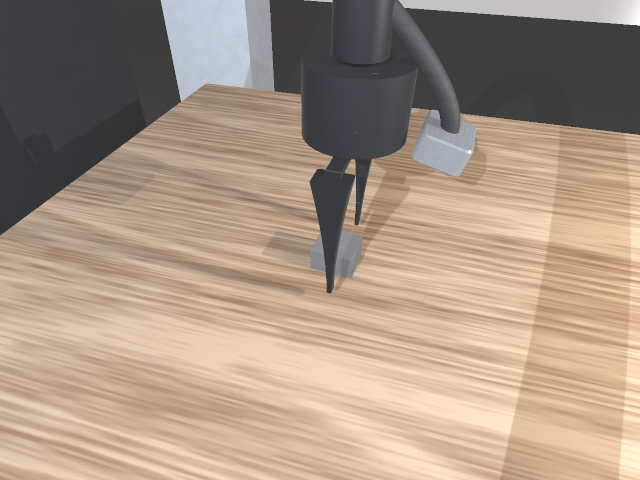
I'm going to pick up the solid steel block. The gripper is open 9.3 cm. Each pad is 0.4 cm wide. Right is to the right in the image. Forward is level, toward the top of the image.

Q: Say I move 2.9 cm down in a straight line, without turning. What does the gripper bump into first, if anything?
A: The table
